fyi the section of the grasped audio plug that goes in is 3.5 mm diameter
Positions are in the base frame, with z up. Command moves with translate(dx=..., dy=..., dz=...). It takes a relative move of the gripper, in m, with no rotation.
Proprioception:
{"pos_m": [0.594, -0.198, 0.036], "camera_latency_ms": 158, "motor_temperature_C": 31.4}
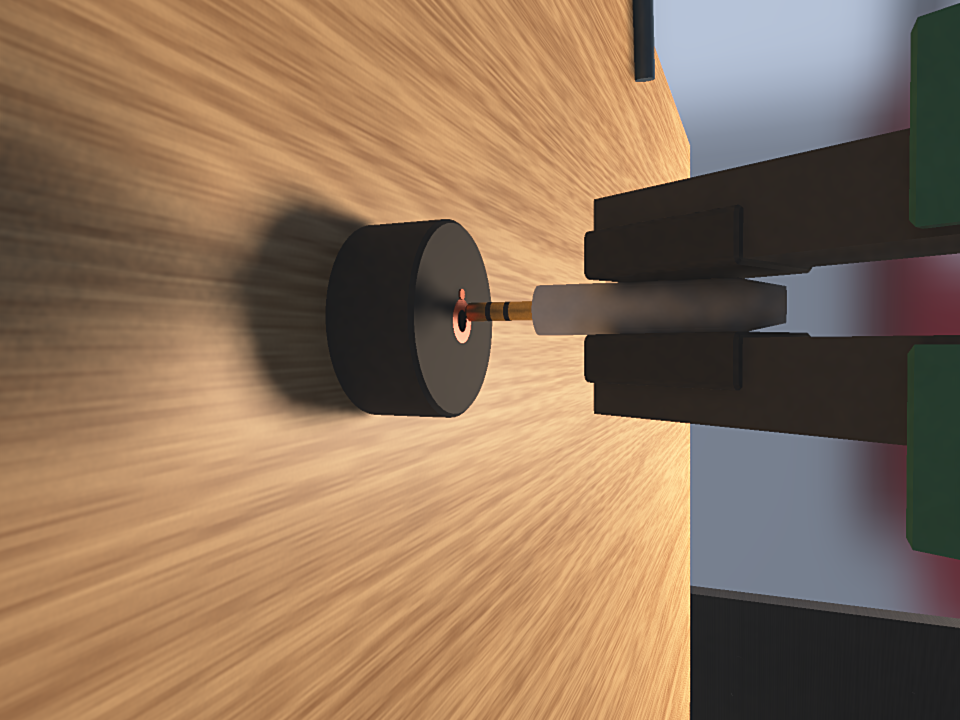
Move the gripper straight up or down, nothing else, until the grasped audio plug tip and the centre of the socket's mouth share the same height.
translate(dx=0.000, dy=0.000, dz=0.000)
